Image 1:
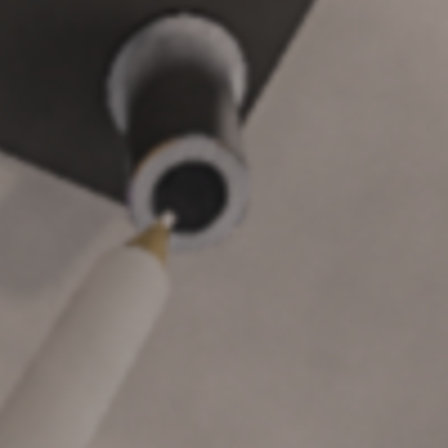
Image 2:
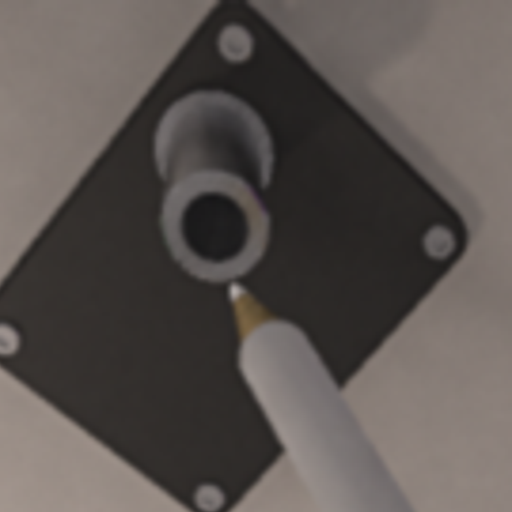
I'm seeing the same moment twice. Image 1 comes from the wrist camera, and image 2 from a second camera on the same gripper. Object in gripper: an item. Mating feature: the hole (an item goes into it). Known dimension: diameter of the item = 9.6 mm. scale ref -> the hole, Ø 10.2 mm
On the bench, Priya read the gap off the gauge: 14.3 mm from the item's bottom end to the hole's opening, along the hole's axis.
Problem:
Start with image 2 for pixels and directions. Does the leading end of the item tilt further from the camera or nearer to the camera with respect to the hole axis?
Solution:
Nearer

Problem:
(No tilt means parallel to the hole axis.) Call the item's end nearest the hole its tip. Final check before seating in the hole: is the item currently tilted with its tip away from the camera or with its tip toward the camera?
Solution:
It is tilted with its tip 6° toward the camera.

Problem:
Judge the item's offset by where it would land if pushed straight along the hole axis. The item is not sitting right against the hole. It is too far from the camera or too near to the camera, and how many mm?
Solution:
Too far from the camera, by 4.1 mm.

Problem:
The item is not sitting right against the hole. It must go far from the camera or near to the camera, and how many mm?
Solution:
Near to the camera, by 4.1 mm.
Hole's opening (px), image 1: (189, 197)
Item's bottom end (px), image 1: (167, 217)
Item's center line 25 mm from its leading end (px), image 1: (121, 294)
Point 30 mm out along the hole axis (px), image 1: (200, 294)
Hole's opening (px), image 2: (215, 227)
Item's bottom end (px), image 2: (234, 286)
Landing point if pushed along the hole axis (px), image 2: (232, 256)
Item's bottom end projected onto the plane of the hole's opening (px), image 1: (163, 173)
